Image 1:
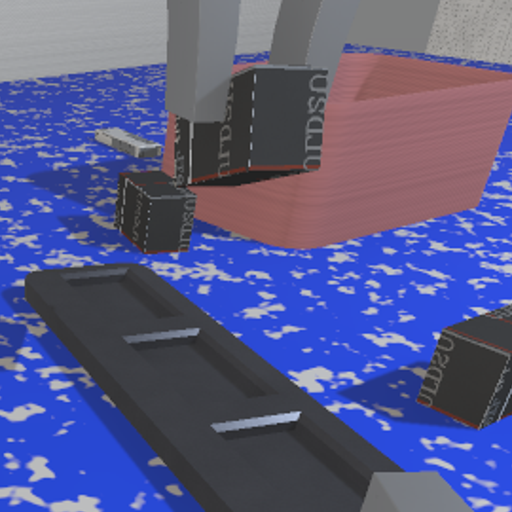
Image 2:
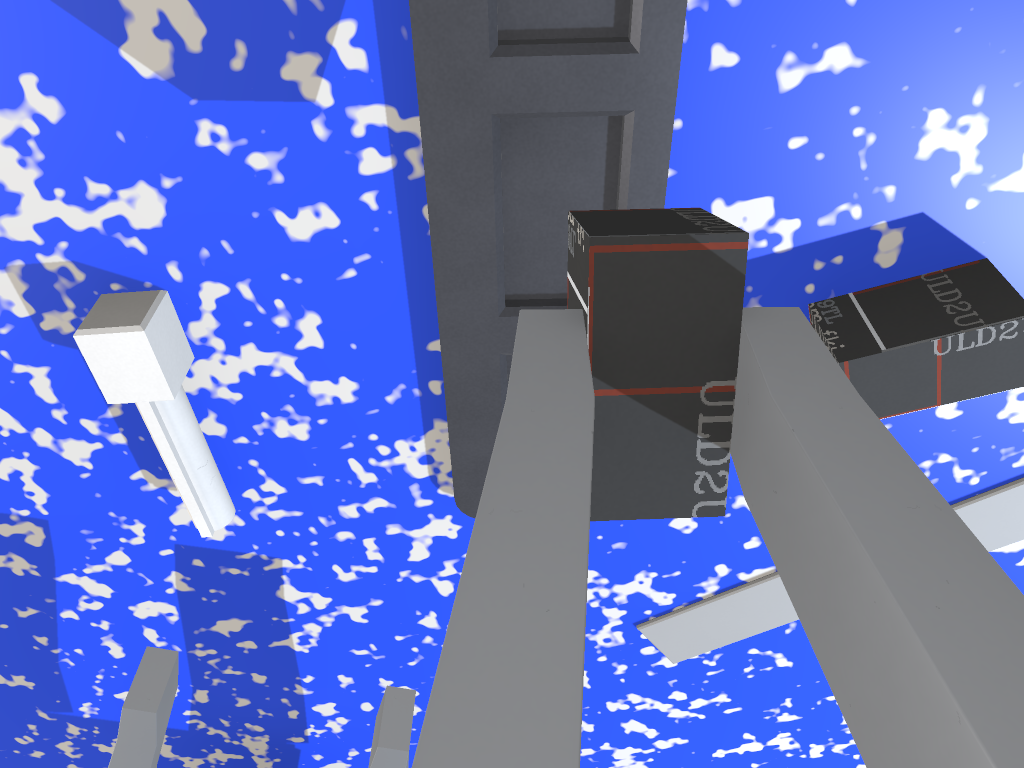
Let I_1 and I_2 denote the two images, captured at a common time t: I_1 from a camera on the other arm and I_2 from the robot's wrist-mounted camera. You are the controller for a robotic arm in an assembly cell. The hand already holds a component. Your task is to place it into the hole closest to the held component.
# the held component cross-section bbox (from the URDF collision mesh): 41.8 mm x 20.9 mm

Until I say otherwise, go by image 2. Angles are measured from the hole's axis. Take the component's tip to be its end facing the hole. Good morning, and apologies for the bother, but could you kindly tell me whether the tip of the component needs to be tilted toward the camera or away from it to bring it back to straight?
Toward
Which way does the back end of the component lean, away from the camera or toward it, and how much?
Toward the camera, 19 degrees.
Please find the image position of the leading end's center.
(629, 336)
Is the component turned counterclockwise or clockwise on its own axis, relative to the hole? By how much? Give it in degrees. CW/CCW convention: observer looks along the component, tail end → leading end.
clockwise, 1 deg
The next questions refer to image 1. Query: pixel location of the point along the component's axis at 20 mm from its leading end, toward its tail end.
(245, 99)
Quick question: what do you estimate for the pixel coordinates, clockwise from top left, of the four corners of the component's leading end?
(173, 187), (249, 170), (319, 169), (235, 186)
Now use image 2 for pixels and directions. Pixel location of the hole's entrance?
(560, 222)
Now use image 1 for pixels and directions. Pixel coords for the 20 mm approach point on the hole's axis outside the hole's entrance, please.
(206, 301)
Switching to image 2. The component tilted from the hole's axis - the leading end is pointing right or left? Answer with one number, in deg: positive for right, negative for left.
-6
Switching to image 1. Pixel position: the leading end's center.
(241, 179)
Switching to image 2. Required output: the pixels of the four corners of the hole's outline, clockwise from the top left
(500, 121), (625, 118), (611, 308), (505, 311)
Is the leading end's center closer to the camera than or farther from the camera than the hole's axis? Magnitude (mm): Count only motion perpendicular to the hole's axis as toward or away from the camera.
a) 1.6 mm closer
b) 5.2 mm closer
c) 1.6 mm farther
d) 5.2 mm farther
b
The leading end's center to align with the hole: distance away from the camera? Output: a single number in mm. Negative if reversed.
5.2
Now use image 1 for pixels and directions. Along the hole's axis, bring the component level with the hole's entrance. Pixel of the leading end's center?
(209, 351)
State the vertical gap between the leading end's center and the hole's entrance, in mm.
52.1 mm
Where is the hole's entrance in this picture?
(196, 363)
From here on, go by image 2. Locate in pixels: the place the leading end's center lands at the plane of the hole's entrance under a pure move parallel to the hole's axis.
(600, 193)
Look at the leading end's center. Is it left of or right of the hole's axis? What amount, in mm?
right, 9.5 mm
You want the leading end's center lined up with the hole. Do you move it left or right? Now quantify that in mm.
left, 9.5 mm
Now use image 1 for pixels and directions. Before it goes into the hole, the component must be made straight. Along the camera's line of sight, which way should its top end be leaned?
Toward the camera
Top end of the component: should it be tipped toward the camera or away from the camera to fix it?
toward
